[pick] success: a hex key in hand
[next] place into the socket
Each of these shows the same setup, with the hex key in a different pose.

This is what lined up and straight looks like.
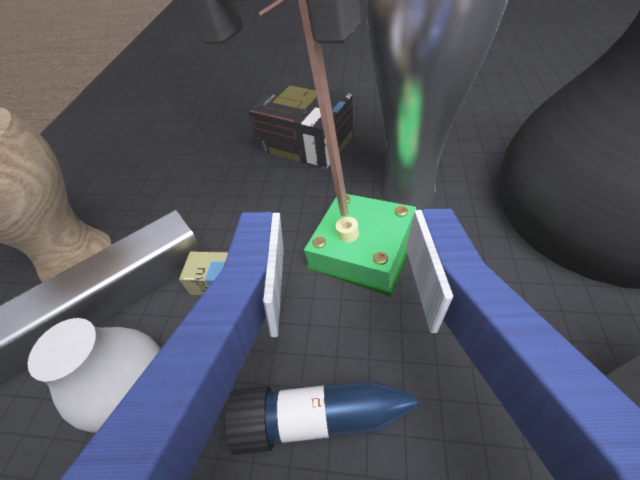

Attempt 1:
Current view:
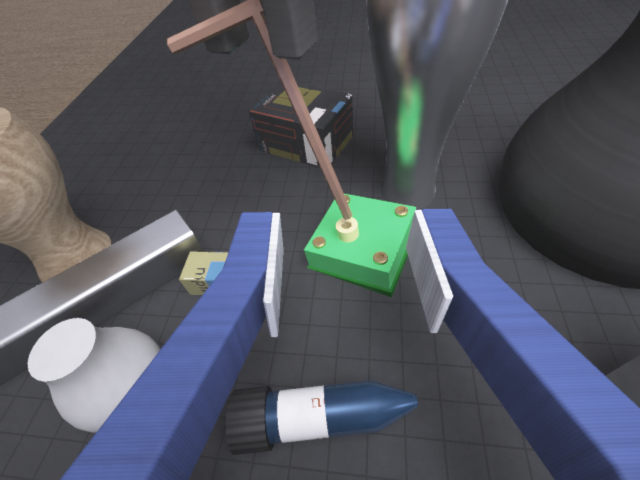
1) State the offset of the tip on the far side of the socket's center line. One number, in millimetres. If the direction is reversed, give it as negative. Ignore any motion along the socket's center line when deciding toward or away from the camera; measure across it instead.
-0.6
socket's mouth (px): x=346, y=224

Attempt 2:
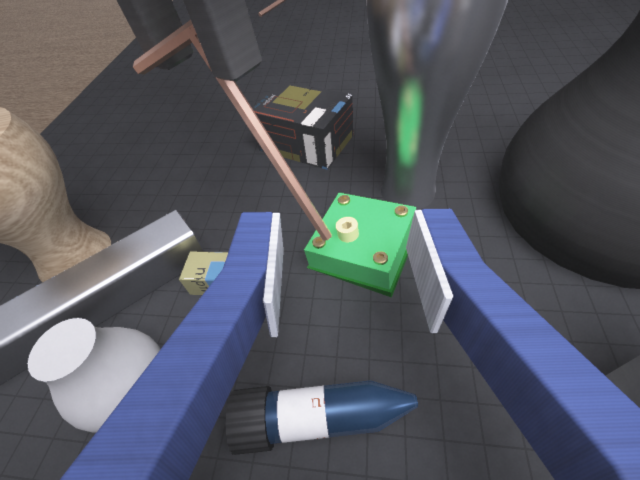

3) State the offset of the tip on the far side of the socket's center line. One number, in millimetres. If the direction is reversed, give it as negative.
-12.1
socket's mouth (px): x=346, y=224

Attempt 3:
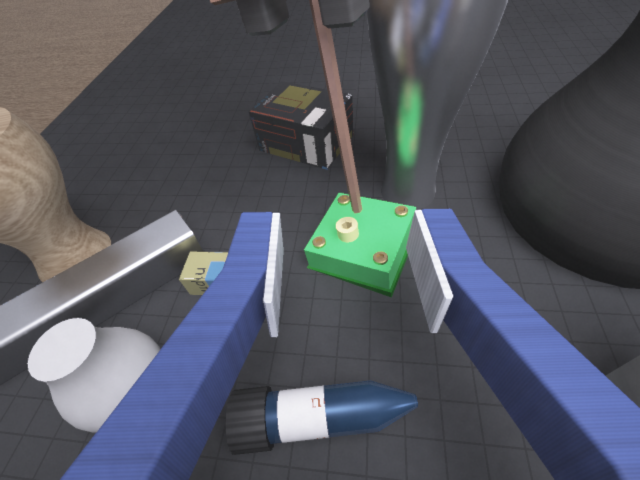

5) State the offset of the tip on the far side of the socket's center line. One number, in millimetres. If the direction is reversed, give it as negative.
-1.9
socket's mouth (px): x=346, y=224

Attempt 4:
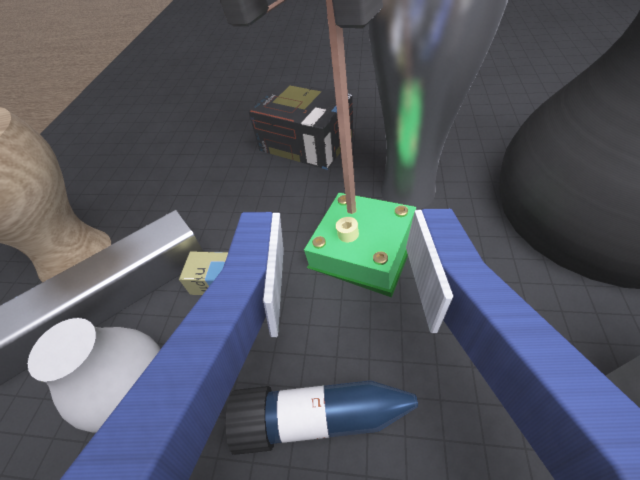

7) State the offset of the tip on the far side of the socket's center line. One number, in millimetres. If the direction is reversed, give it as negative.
-1.2
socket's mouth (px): x=346, y=224

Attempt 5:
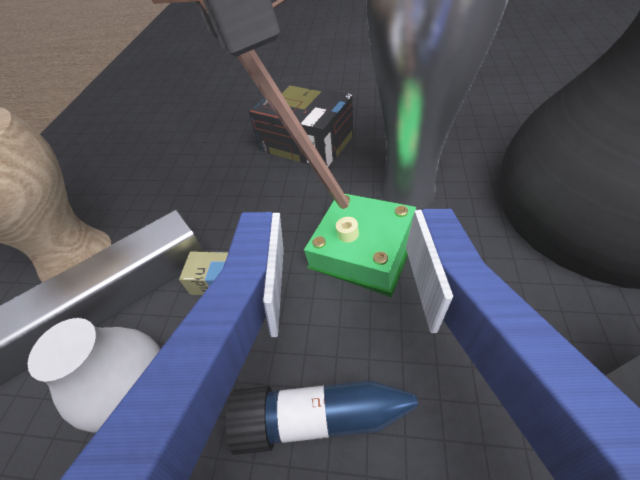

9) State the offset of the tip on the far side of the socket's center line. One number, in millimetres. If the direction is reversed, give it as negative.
-6.1
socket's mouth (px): x=346, y=224

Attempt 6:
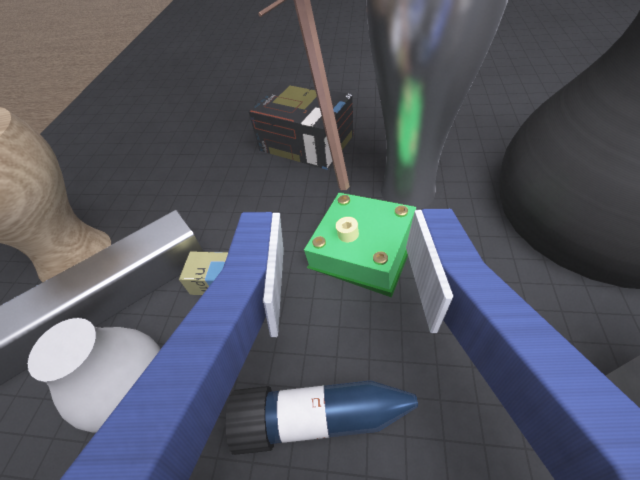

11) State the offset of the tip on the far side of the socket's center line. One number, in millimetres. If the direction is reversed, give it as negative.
+3.0
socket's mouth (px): x=346, y=224

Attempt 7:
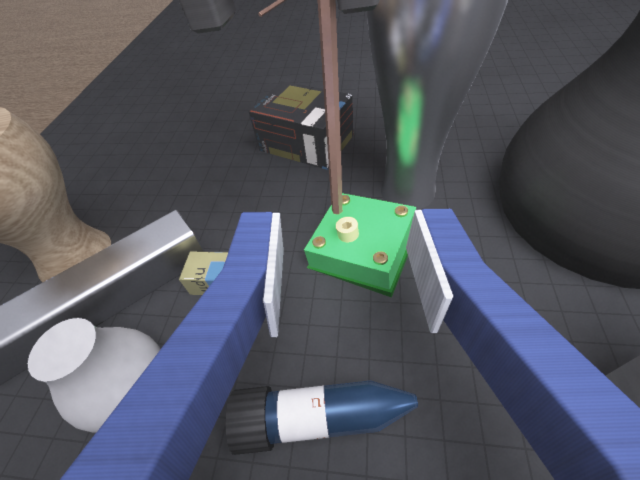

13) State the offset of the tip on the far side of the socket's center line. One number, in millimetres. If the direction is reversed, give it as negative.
-6.6
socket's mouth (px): x=346, y=224
